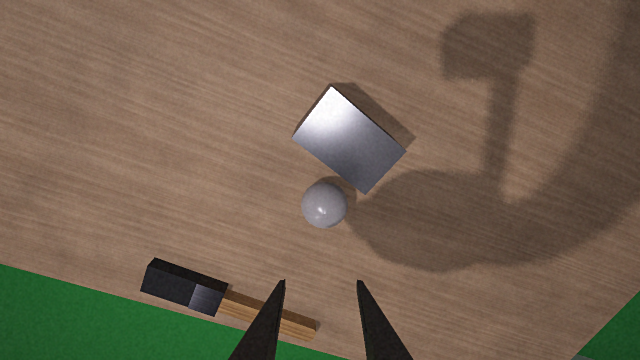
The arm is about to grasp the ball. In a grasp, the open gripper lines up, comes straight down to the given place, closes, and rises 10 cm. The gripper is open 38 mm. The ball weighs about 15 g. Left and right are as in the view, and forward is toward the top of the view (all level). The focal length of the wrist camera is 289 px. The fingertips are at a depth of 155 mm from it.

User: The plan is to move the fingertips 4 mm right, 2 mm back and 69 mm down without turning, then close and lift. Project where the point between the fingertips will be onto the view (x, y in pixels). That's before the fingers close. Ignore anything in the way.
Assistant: (326, 223)

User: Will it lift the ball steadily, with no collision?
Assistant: No.

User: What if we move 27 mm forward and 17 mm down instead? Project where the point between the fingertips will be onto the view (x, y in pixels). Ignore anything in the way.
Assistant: (321, 223)

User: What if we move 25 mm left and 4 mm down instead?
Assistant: (274, 278)

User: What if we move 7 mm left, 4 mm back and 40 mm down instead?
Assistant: (310, 246)

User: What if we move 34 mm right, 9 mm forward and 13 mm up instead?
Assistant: (390, 288)

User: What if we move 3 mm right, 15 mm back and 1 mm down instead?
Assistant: (326, 305)

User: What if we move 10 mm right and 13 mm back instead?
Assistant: (338, 303)

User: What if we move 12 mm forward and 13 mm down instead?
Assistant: (321, 250)
